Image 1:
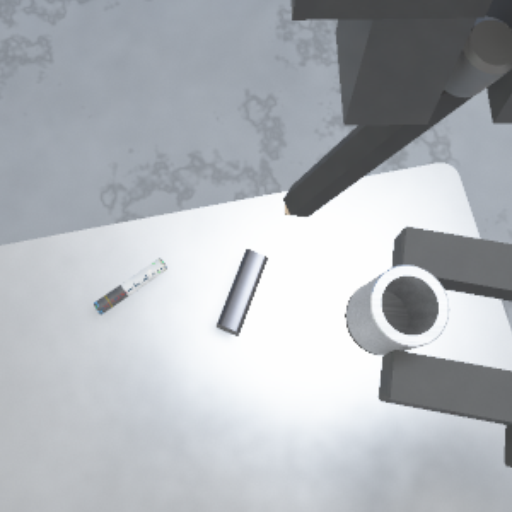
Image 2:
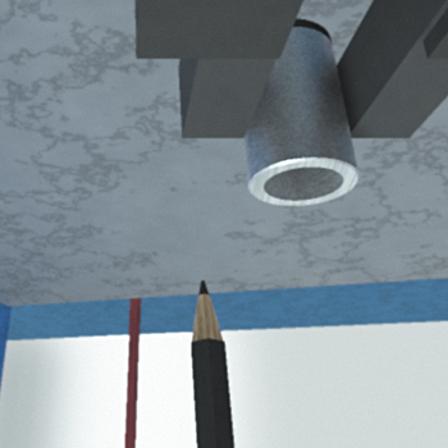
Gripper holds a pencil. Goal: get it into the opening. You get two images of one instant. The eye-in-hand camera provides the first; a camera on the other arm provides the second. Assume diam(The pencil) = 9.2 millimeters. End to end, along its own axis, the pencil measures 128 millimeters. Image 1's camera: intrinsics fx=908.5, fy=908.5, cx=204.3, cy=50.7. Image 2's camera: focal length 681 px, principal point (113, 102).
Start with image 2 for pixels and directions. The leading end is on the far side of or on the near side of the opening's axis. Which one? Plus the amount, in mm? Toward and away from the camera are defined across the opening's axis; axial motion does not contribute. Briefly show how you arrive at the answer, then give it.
Image 2: leading end at (202, 281), opening at (303, 184)
Image 1: leading end at (285, 213), opening at (410, 305)
Let g be the gap along the axis, d the offset away from image 2's camera, and s the offset to the right in image 2
s ≈ -24.3 mm
In image 2 it looks 20.6 mm out along the axis: 0.91 g + 0.42 d + 0.04 s = 20.6
In image 1 it looks -19.8 mm out along the axis: 0.29 g - 0.89 d - 0.35 s = -19.8
Solving: g = 7.8 mm, d = 34.4 mm
=> far side, 34.4 mm

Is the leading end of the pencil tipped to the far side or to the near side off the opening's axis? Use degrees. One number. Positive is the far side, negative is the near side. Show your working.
If it were straight, the pencil would be seen about 72° from end-on
It's seen about 67° from end-on
Its back end leans 72 - 67 = 5° to the near side, so its leading end points to the far side
=> 5

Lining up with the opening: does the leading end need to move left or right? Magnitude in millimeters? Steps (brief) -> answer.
Leading end at (202, 281), opening at (303, 184)
Gap along the axis ≈ 7.9 mm
Pushed straight in, it lands at (200, 250)
Its miss has a component of 107.5 px left
Scale that way ≈ 4.43 px/mm
Offset = 107.5 / 4.43 = 24.3 mm
=> right, 24.3 mm

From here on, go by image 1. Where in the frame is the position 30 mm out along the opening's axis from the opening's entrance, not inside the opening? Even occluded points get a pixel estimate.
(442, 290)

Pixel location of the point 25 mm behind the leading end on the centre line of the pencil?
(309, 193)

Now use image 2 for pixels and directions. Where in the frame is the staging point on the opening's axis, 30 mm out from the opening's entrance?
(326, 334)

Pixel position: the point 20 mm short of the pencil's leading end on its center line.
(209, 363)

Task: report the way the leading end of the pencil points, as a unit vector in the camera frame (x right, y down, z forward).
[0.01, -0.79, 0.62]

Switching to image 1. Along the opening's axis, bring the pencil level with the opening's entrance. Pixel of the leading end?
(281, 219)

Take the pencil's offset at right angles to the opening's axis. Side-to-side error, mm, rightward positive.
-34.9 mm
